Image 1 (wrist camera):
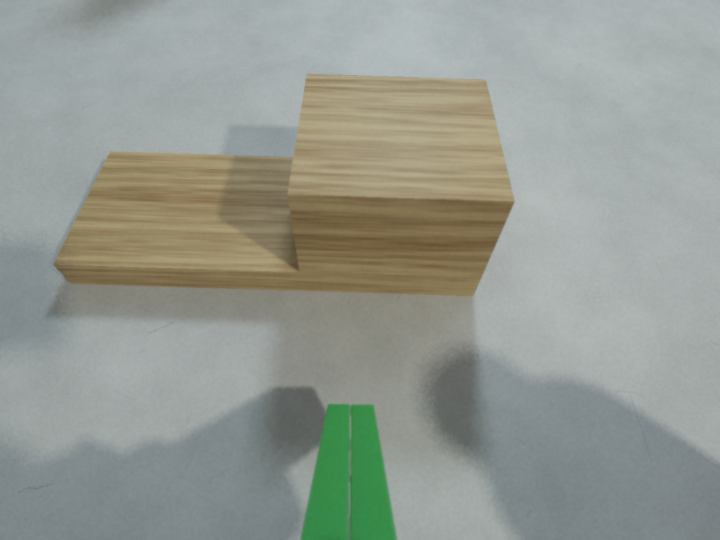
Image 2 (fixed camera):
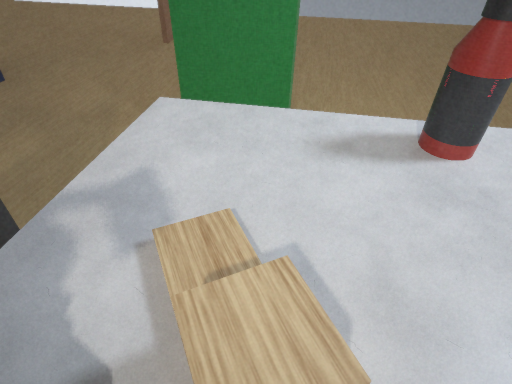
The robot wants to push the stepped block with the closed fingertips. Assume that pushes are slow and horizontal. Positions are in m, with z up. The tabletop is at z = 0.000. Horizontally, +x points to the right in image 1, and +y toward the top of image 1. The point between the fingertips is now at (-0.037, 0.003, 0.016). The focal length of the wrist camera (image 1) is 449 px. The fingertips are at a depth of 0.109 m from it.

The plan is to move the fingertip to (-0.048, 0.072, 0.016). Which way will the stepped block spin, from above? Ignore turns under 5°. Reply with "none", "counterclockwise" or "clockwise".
clockwise
